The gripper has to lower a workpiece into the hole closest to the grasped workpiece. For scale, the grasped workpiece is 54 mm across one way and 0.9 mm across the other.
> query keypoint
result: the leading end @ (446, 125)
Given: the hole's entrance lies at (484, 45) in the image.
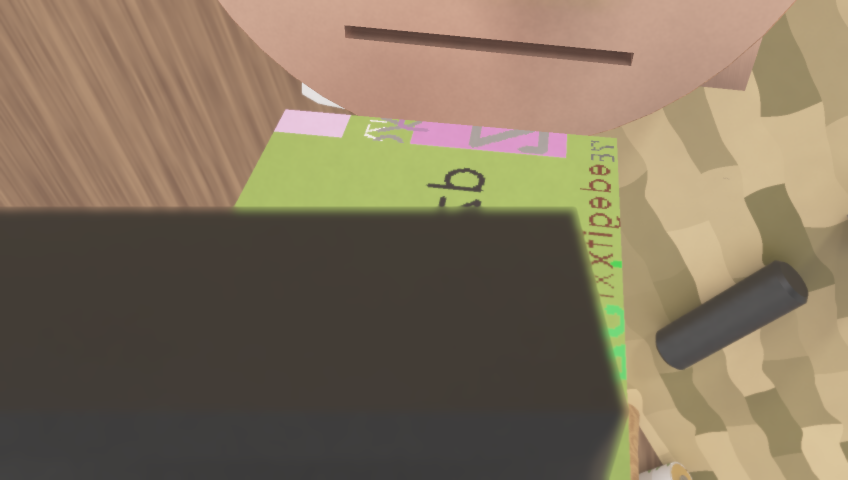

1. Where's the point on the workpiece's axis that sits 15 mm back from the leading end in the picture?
(432, 183)
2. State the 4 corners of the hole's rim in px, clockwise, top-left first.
(344, 25), (634, 52), (631, 66), (345, 37)
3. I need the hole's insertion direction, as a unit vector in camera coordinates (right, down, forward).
[0.20, -0.64, 0.75]
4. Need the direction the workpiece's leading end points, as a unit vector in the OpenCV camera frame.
[0.16, -0.69, 0.71]
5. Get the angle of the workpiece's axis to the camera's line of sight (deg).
36°
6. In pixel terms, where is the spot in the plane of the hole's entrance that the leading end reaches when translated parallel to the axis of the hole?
(473, 44)
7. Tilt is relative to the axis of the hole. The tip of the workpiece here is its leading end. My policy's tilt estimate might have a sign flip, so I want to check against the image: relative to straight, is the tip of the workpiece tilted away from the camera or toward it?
The tip is tilted toward the camera.
